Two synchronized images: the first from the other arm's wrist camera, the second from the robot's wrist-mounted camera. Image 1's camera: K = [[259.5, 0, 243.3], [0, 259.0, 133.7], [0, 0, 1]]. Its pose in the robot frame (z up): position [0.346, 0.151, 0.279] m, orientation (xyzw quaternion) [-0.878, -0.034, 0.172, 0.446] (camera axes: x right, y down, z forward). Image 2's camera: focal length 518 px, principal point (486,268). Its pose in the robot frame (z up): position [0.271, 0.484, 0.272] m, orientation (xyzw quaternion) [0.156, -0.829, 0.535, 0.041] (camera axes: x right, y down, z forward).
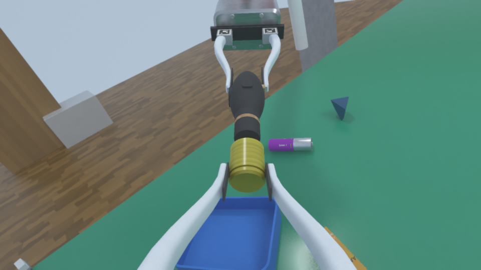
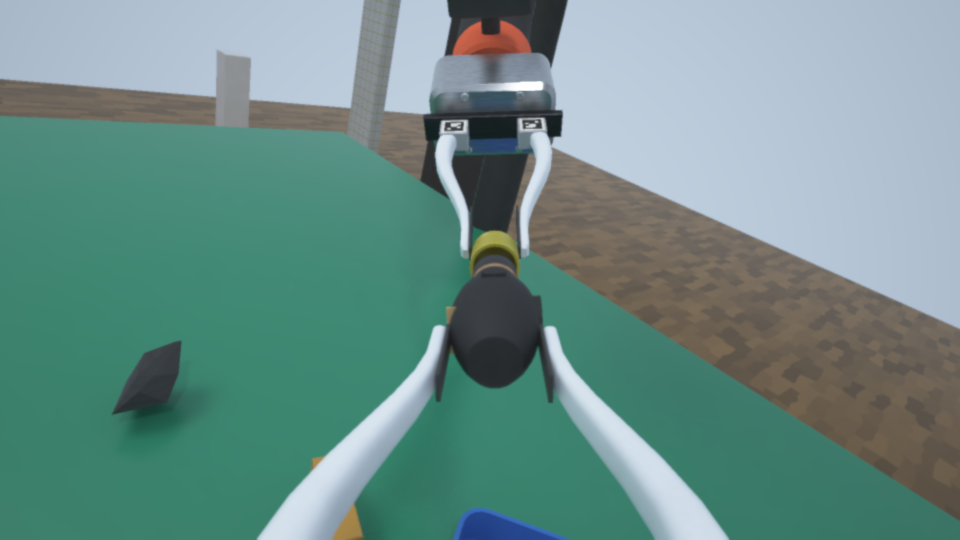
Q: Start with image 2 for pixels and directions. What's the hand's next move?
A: It's lined up and straight, so guide it straight in.

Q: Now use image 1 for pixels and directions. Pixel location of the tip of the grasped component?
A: (247,139)

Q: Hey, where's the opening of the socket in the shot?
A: (247,149)

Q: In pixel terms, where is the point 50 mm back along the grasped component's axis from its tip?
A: (247,97)

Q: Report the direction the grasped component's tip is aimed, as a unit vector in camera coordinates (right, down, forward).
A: [-0.01, 0.69, -0.72]

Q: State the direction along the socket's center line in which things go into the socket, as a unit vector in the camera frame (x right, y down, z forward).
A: [-0.01, 0.69, -0.72]

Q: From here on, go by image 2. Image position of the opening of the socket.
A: (494,268)

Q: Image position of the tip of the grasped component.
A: (494,275)

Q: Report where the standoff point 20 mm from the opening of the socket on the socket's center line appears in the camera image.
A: (494,282)

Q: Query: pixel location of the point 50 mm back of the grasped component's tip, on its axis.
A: (494,321)

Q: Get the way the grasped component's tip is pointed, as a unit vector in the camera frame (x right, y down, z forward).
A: [0.02, -0.28, 0.96]

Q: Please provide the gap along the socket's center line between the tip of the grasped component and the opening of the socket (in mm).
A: 10.1 mm

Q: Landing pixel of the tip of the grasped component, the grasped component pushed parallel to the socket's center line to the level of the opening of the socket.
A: (494,269)

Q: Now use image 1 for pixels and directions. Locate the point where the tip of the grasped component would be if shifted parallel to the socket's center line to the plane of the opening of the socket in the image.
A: (247,149)

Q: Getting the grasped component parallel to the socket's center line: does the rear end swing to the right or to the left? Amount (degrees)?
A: 0.0°

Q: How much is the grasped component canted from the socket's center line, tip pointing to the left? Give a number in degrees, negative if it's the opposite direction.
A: 0.0
